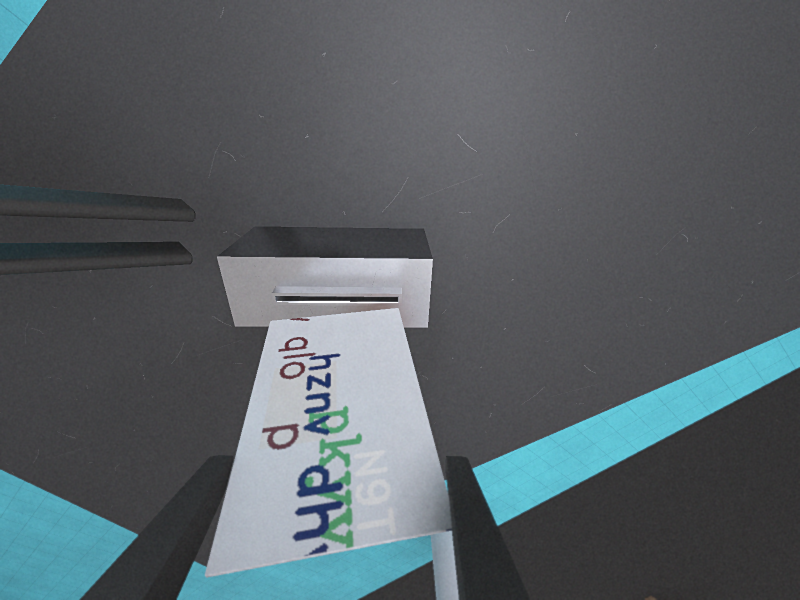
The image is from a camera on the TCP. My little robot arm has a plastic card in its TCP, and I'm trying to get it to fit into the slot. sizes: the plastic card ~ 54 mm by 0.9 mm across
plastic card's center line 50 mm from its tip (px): [336, 412]
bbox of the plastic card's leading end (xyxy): [273, 307, 395, 321]

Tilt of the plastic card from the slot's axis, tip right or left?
left

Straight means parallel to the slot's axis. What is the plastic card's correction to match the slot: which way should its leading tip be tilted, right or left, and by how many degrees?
Right, 9 degrees
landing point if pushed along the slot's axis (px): [340, 300]
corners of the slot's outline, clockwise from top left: [275, 296], [398, 297], [398, 302], [276, 301]
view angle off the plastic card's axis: 37 degrees
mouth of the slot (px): [337, 299]

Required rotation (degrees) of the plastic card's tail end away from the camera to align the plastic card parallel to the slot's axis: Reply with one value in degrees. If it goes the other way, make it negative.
-3
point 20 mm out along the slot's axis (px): [330, 323]
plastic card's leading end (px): [336, 314]
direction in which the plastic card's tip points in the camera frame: [-0.16, -0.56, 0.81]
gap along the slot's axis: 13 mm

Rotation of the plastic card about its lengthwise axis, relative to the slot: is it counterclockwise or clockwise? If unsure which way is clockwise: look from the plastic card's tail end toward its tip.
counterclockwise

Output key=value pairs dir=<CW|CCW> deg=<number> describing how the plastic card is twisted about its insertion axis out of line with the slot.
dir=CCW deg=2
